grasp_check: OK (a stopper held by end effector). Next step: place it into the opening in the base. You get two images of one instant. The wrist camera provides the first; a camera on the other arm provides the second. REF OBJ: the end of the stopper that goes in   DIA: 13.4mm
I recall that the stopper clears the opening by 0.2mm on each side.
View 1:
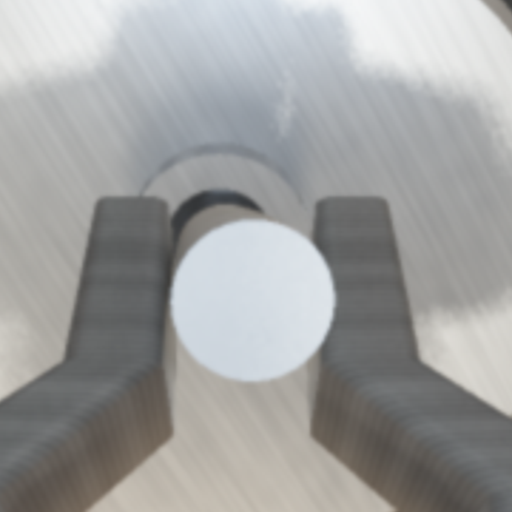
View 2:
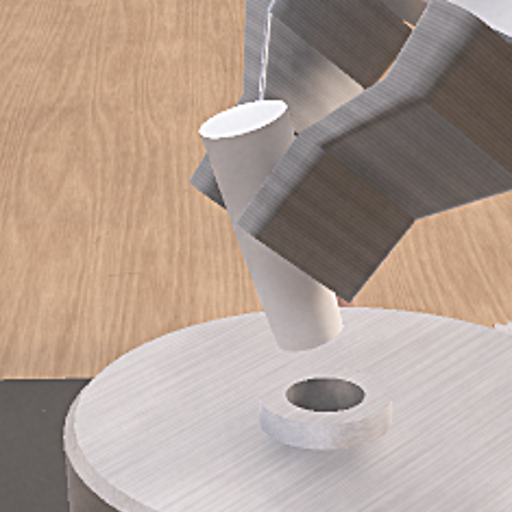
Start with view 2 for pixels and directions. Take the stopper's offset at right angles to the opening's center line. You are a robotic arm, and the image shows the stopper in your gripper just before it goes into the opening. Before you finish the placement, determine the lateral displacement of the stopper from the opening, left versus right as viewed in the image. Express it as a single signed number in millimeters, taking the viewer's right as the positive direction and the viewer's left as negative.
-2.7 mm
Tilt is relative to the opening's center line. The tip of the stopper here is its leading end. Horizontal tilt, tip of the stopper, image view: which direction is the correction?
Left
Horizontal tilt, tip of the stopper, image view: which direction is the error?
Right
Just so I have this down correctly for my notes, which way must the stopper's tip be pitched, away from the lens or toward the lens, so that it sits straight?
Toward
